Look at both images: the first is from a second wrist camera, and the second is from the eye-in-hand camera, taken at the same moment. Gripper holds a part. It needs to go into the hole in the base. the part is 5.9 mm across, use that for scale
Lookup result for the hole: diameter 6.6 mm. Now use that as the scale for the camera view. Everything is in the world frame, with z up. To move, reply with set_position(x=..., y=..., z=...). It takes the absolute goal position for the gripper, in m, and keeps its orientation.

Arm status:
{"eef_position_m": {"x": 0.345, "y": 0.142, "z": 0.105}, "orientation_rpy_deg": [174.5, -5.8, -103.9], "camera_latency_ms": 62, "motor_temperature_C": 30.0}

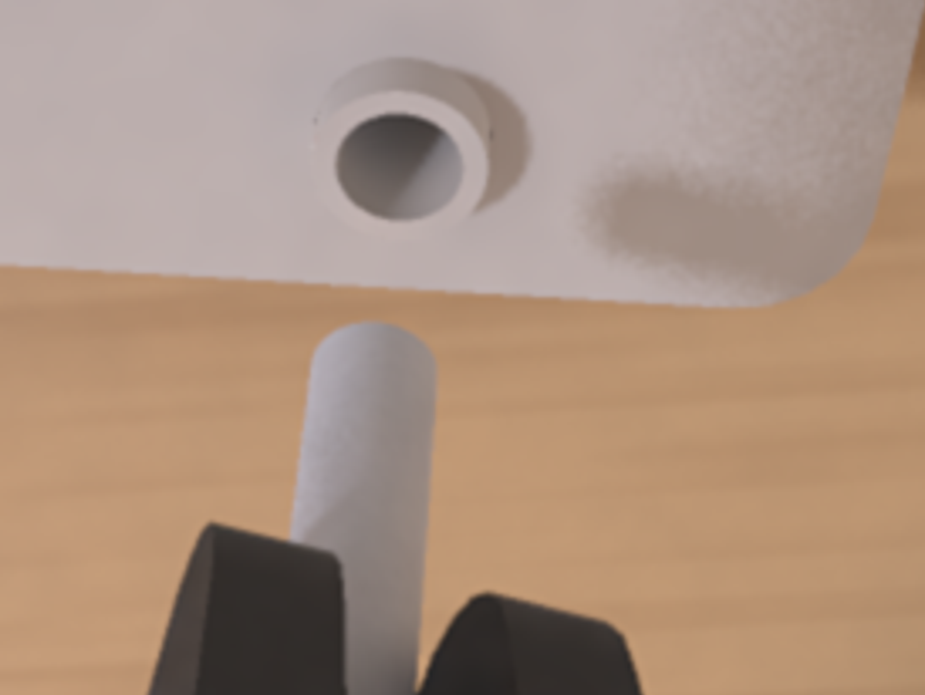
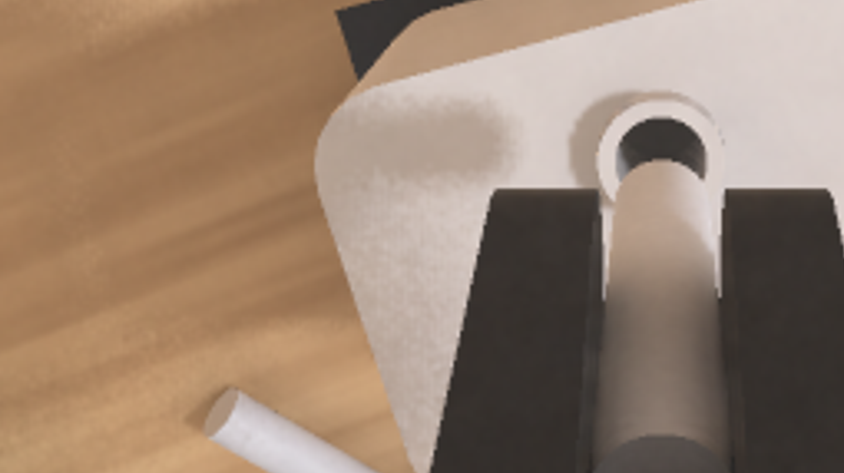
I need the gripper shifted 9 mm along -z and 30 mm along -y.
set_position(x=0.345, y=0.112, z=0.096)
